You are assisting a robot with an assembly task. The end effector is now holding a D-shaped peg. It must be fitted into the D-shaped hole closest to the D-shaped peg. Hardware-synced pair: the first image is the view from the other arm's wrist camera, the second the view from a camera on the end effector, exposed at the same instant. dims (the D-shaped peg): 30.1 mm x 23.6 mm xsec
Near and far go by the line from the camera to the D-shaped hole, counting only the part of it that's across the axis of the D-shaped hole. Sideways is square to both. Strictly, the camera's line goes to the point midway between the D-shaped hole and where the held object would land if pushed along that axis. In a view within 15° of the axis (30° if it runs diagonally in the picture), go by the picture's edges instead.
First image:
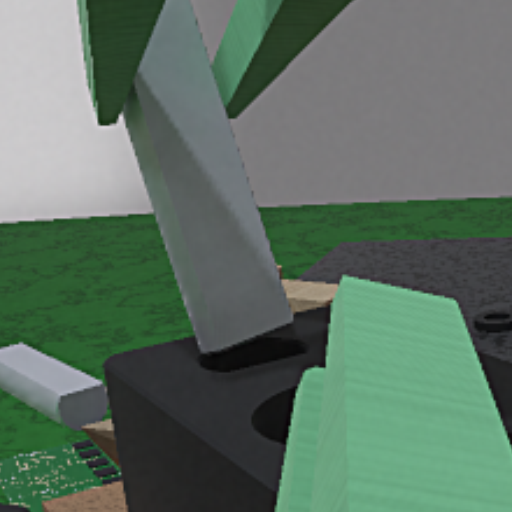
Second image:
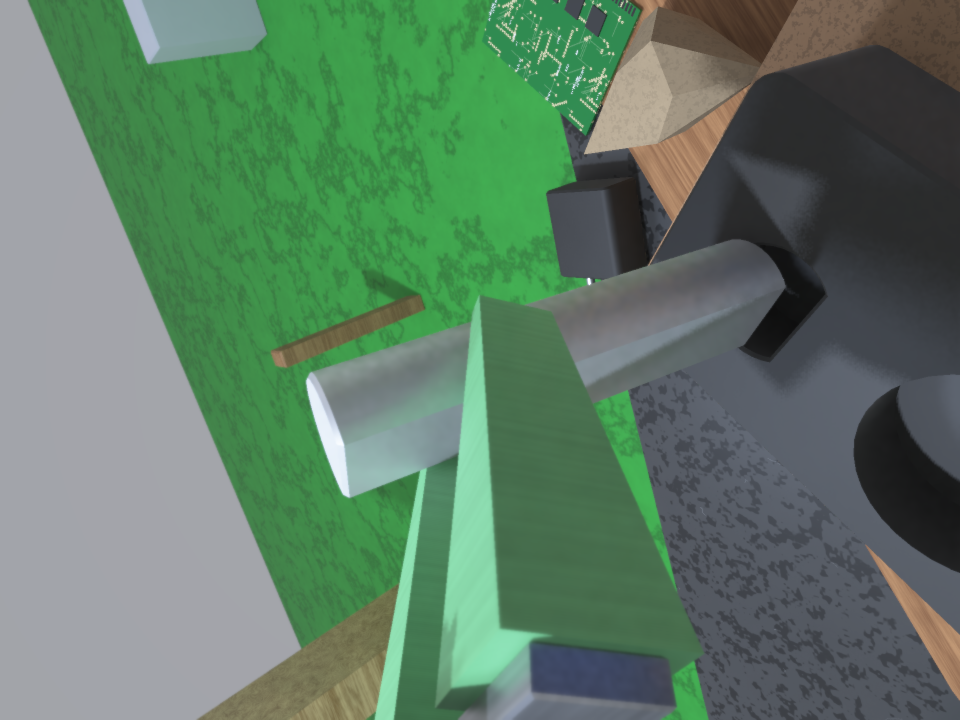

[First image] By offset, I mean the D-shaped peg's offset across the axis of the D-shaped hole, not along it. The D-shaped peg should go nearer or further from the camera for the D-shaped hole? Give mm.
Nearer, 5 mm.
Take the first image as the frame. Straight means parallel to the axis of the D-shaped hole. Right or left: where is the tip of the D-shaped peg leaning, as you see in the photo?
right
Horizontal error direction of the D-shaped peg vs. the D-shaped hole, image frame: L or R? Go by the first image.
L
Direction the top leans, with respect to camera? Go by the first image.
Away from the camera.
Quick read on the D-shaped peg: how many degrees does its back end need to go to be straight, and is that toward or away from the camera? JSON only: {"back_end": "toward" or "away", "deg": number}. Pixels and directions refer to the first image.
{"back_end": "toward", "deg": 8}
